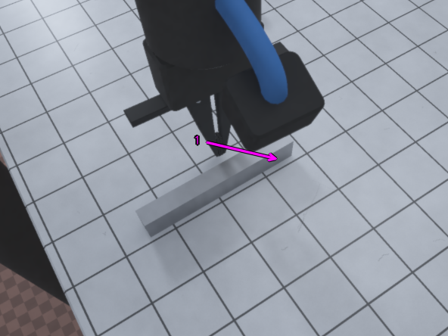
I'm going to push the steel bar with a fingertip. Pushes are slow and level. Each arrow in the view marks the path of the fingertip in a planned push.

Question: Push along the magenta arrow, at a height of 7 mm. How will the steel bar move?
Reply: It slides, and turns clockwise by about 10° (seen from above).
